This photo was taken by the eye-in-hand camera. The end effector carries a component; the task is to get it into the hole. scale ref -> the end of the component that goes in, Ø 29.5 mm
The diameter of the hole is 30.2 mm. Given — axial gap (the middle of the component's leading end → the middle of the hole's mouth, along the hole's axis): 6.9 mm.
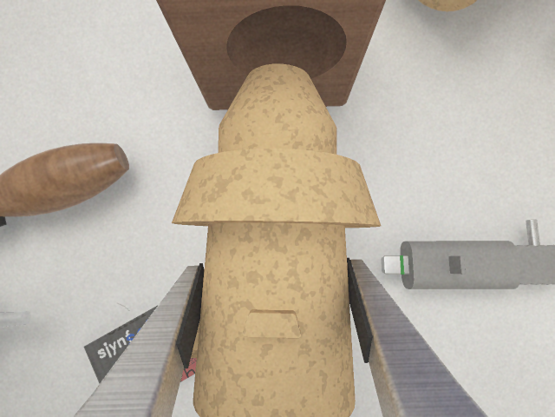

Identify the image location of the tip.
(278, 80)
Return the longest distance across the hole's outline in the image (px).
120 px
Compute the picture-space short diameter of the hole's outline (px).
77 px
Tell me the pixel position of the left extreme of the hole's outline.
(227, 53)
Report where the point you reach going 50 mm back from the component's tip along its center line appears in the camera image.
(275, 277)
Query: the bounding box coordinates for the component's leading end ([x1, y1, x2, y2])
[247, 64, 309, 93]
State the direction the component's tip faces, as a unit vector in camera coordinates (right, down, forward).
[0.01, -1.00, 0.08]
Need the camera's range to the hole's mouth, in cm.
9.3 cm
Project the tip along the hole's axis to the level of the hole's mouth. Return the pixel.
(277, 55)
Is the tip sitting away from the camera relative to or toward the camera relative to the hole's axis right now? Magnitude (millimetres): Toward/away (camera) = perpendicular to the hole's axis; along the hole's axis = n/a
away, 2 mm
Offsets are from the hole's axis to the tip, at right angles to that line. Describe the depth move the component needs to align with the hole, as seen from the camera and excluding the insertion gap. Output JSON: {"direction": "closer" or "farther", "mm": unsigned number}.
{"direction": "closer", "mm": 2}
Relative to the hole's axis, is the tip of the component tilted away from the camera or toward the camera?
toward
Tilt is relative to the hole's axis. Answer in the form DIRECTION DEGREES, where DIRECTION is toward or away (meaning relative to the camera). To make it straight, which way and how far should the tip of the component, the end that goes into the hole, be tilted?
away 5
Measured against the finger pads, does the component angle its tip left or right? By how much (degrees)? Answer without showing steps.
right, 3 degrees
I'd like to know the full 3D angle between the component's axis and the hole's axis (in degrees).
5 degrees
